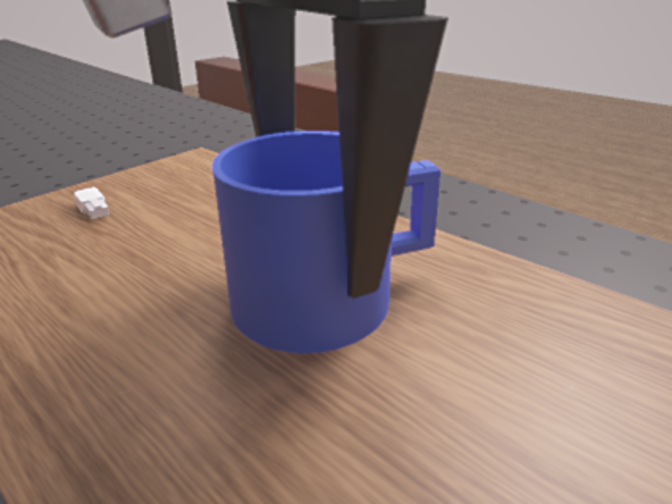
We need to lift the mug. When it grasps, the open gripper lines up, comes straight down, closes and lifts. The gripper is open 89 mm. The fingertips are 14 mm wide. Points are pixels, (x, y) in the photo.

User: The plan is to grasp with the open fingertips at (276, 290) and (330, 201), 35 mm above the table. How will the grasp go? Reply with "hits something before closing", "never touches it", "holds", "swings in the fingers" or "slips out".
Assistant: holds
